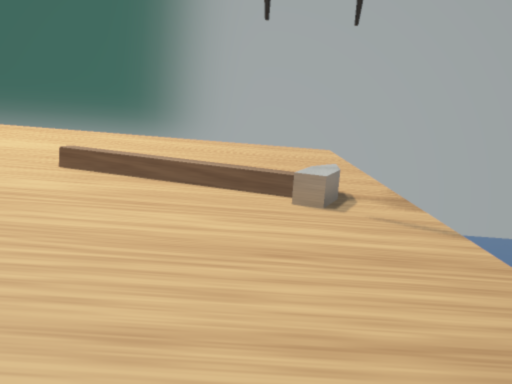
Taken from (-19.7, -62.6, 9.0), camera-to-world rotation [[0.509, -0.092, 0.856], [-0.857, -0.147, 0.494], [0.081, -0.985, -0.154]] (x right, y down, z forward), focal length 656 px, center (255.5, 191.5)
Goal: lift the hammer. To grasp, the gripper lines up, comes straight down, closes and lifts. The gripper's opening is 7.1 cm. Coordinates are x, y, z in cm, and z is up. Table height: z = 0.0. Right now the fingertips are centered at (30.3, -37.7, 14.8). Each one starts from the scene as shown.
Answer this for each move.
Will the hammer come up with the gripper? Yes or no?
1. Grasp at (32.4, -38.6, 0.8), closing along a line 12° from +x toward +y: No
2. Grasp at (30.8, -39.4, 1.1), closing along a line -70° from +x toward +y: Yes
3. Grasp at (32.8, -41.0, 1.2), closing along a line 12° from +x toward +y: No
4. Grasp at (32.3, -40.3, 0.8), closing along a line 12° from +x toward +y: No
